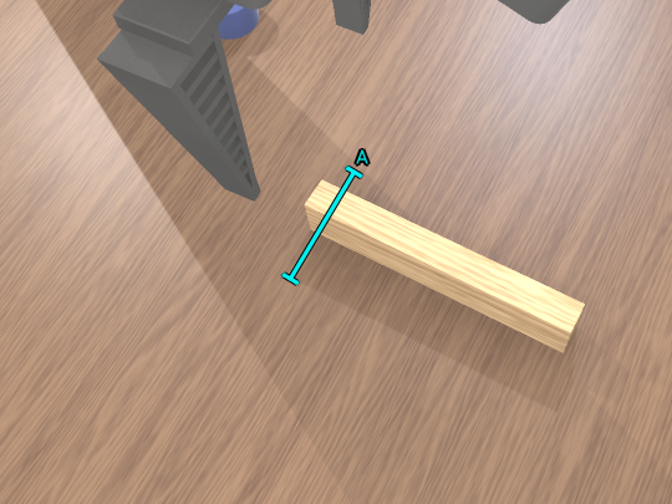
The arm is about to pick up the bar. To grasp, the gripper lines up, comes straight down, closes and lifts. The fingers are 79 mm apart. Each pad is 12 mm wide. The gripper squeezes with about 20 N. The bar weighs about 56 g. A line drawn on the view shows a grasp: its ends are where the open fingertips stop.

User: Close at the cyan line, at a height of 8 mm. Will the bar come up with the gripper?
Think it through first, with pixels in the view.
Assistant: Open fingertips: (290, 278) and (354, 172)
Way in: clear.
The fingers overlap it by 22 mm from their tips.
Width at the pads: 18 mm
Once gripped, the pads press on it head-on.
Weight: about 56 g
Center of mass: (440, 264), 75 mm horizontally from the middle of where it's gripped
The pads can hold that.
Answer: Yes.
